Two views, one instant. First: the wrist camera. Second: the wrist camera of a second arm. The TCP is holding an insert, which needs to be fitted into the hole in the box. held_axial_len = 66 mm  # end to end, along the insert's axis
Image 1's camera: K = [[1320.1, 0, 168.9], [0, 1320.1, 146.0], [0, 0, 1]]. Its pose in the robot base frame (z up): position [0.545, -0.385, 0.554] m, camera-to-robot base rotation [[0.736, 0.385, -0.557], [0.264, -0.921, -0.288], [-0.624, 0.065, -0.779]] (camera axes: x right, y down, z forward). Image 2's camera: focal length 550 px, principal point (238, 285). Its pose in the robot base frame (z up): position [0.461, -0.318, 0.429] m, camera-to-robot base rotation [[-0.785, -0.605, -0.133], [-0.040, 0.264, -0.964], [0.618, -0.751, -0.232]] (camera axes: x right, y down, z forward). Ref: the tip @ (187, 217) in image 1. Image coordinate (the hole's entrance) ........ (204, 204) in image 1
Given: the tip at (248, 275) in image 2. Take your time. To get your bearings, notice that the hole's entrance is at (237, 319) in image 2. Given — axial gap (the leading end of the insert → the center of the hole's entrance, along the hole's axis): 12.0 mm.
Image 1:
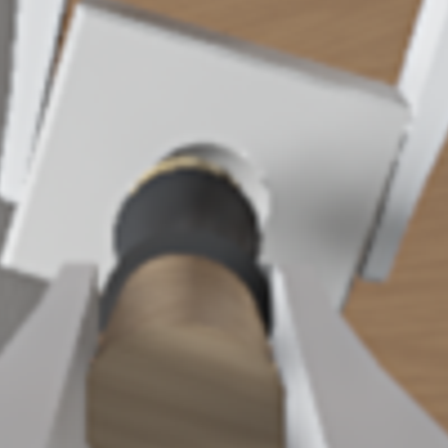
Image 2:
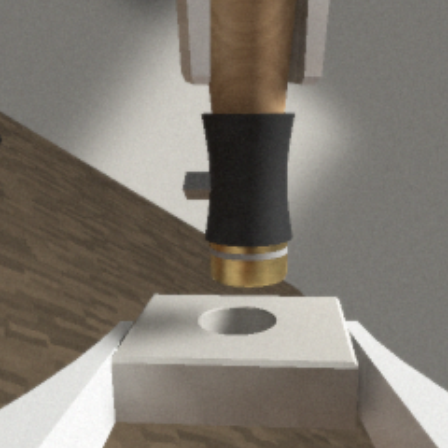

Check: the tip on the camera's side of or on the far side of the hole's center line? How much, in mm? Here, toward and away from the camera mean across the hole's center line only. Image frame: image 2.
0.8 mm to the camera's side

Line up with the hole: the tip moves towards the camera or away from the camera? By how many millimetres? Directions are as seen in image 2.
0.8 mm away

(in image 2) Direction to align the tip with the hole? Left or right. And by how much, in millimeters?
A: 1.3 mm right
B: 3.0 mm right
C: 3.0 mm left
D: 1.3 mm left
C

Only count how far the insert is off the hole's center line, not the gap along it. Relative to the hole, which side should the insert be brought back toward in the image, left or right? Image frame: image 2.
Left
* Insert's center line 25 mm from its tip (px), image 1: (186, 275)
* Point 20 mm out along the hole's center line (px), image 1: (206, 244)
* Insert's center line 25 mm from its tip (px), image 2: (248, 173)
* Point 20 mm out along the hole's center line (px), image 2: (236, 243)
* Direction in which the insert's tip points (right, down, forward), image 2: [0.01, 0.95, 0.31]
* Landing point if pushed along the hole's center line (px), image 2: (248, 320)
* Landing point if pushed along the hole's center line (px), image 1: (187, 194)
